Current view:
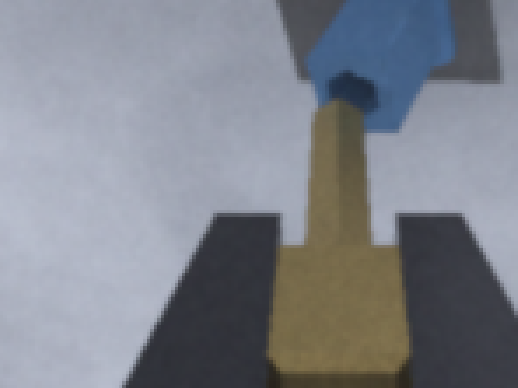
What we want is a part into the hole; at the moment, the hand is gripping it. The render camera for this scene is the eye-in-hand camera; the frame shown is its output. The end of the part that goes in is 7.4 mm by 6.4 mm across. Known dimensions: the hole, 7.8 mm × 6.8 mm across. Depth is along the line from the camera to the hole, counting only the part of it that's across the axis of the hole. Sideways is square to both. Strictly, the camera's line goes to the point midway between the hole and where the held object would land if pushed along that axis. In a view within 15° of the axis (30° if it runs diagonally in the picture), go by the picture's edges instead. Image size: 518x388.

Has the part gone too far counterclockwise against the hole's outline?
No
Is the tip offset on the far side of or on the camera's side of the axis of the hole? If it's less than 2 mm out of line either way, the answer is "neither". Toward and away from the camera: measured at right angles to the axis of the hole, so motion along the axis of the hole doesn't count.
neither
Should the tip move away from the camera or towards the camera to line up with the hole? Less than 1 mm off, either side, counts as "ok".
ok
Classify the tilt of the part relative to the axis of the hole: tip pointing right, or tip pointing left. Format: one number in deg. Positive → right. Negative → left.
-10
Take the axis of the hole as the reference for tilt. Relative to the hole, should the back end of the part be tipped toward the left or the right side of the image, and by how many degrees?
Toward the left side, 10 degrees
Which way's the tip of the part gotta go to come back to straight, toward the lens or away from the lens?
Toward
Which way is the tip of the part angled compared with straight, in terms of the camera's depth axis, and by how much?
Away from the camera, 24°
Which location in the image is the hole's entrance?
[352, 96]
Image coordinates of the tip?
[338, 124]
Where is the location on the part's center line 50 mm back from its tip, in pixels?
[339, 328]
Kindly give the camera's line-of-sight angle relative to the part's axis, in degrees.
20°
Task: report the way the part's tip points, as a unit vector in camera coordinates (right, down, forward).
[-0.02, -0.50, 0.87]
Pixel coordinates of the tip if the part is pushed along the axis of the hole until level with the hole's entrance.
[354, 96]
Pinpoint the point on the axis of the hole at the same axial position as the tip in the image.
[335, 124]
